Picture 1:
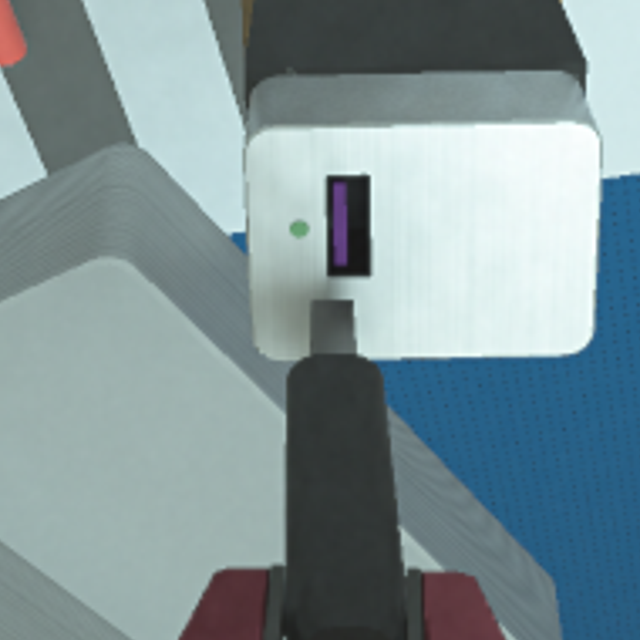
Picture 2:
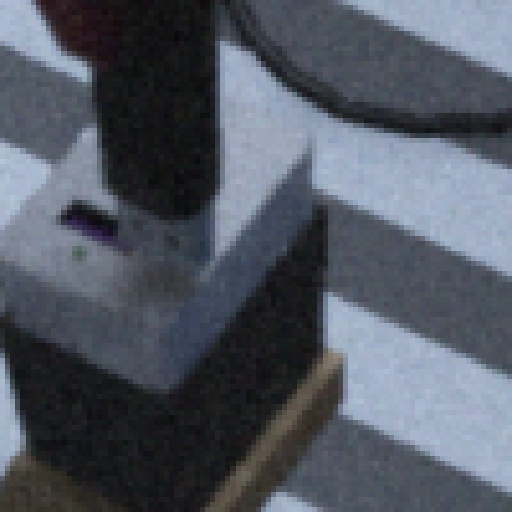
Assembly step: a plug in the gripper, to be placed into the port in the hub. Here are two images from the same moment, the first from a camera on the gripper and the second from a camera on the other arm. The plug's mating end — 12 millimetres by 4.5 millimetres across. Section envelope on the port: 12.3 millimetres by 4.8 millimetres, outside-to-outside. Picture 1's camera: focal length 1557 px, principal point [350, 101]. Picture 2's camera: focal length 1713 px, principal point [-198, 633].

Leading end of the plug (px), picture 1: [331, 347]
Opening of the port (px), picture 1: [348, 227]
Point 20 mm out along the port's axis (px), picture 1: [350, 323]
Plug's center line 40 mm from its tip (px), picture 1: [344, 602]
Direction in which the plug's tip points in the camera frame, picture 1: [-0.04, -0.38, 0.92]
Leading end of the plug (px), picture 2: [167, 250]
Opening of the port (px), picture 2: [101, 226]
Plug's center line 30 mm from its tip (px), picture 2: [153, 72]
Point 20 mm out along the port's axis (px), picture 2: [85, 119]
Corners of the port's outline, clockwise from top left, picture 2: [74, 197], [151, 230], [129, 256], [53, 221]
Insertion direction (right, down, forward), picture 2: [0.25, 0.45, 0.86]
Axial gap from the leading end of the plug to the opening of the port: 4.4 mm
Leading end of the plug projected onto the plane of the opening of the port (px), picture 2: [169, 272]
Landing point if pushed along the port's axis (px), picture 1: [331, 326]
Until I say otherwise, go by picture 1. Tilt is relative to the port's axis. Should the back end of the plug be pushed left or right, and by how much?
Left, 1.6°
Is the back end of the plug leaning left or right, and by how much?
Right, 1.6°
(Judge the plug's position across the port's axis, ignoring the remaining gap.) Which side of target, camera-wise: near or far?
Far.
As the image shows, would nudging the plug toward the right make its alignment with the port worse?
No
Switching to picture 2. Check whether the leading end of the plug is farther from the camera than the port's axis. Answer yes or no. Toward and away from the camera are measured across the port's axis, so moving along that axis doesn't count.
No
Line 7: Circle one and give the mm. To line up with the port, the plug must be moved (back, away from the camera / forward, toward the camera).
Back, away from the camera, 9.4 mm
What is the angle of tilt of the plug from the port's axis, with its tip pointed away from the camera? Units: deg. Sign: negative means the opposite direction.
-1.1
